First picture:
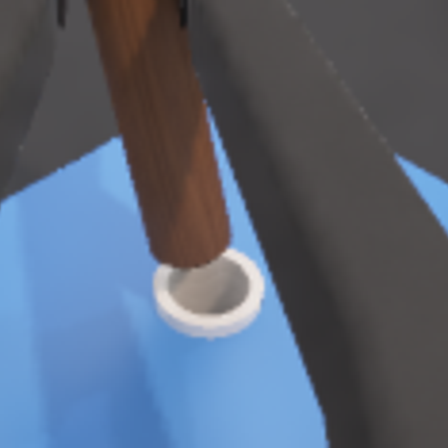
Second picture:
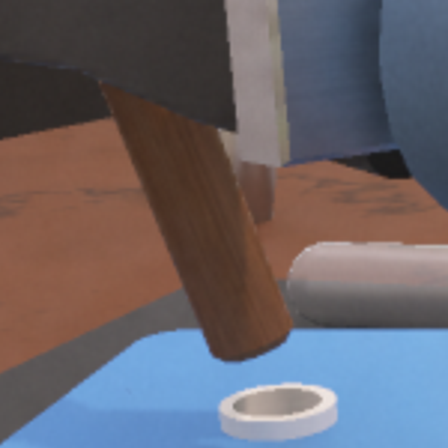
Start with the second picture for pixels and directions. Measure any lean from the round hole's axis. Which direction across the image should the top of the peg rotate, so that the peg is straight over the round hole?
Right
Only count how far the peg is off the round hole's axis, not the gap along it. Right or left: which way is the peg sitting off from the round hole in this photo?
left
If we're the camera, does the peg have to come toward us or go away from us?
away from us
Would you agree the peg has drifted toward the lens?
Yes
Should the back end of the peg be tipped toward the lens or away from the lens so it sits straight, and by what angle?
Toward the lens, 3°
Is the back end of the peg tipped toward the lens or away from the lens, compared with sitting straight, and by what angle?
Away from the lens, 3°
